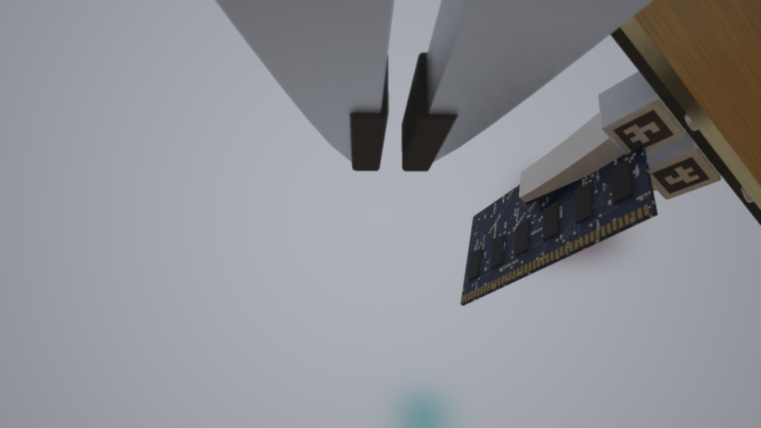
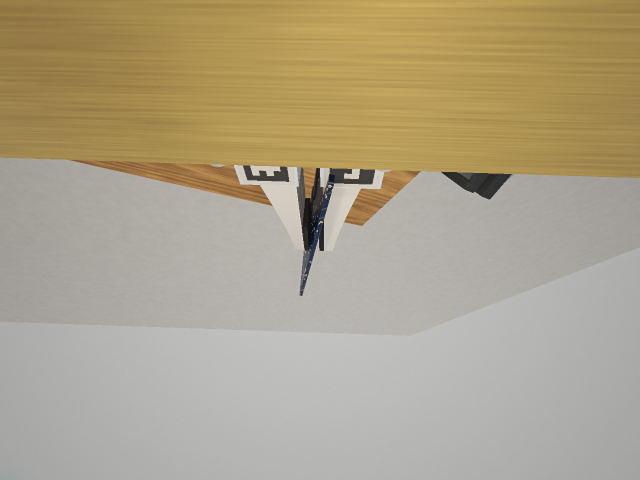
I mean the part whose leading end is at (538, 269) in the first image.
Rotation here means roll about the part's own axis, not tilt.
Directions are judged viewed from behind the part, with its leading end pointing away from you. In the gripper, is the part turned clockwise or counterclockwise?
clockwise
